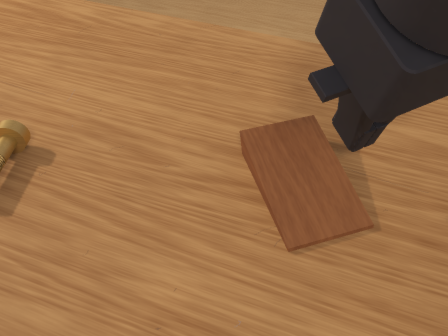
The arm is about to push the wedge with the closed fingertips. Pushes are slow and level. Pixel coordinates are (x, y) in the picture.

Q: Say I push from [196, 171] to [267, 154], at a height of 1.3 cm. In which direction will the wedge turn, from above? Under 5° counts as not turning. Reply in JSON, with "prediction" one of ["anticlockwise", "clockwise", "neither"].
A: {"prediction": "clockwise"}
